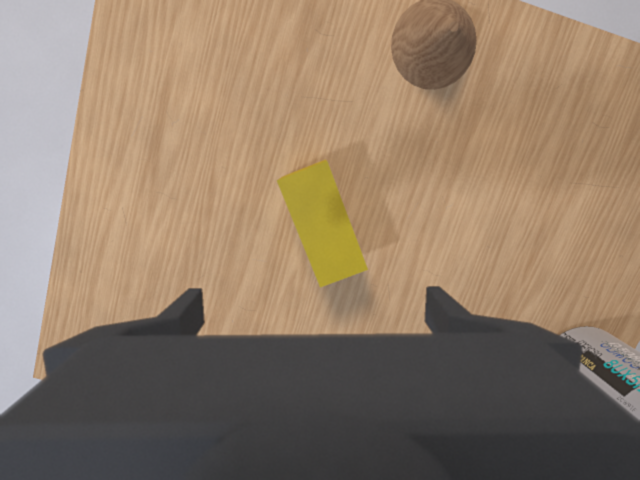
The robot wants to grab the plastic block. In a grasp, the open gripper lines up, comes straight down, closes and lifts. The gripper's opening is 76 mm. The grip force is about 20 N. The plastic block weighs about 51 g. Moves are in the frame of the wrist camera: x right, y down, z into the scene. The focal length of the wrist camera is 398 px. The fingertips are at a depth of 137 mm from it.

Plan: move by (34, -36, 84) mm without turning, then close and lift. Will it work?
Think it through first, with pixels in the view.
Open fingertips: (309, 216) and (446, 216)
Their height above the table: 20 mm
Way in: a finger hits the plastic block at (307, 233).
Answer: No.

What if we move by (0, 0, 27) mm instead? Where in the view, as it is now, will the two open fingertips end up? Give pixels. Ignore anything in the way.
(223, 295) and (407, 293)

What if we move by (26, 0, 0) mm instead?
(279, 306) and (500, 304)
